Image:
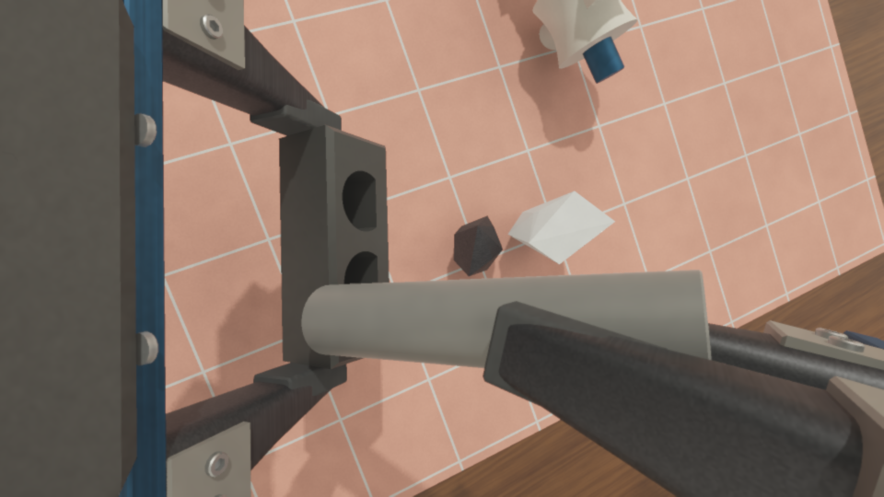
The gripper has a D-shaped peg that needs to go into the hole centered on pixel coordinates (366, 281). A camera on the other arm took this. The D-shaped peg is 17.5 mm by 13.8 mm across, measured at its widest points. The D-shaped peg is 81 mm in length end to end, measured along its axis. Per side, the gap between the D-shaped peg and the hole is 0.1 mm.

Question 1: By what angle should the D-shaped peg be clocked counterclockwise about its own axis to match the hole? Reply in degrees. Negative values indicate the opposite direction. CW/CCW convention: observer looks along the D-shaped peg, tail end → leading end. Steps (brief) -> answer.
Across its leading end, its midline runs from (315, 289) to (341, 347)
Matched to the hole, that would run from (327, 285) to (330, 353)
So it's rolled about 26° counterclockwise
Answer: -26
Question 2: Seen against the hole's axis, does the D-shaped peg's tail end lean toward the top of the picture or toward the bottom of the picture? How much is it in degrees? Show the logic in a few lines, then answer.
Leading end at (328, 319)
50 mm back along its center line: (511, 323)
If it were straight, that would be at (512, 332)
The difference has a component of 9.6 px toward the top of the picture
At about 5.3 px/mm, that's 9.6 / 5.3 = 1.8 mm
Its tail end leans asin(1.8 / 50) = 2° that way, so its leading end points toward the bottom of the picture
Answer: Up, 2°
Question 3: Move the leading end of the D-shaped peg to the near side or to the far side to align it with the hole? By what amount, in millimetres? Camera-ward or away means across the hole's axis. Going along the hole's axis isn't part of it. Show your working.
Leading end at (328, 319), hole at (366, 281)
Gap along the axis ≈ 0.5 mm
Pushed straight in, it lands at (327, 319)
Its miss has a component of 36.2 px to the near side
Scale that way ≈ 2.64 px/mm
Offset = 36.2 / 2.64 = 13.7 mm
Answer: Far side, 13.7 mm
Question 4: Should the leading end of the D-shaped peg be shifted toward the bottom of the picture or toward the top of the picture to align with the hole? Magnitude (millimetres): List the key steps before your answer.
Leading end at (328, 319), hole at (366, 281)
Gap along the axis ≈ 0.5 mm
Pushed straight in, it lands at (327, 319)
Its miss has a component of 38.7 px toward the bottom of the picture
Scale that way ≈ 3.69 px/mm
Offset = 38.7 / 3.69 = 10.5 mm
Answer: Up, 10.5 mm
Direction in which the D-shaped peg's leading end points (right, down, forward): [-0.85, 0.08, 0.52]
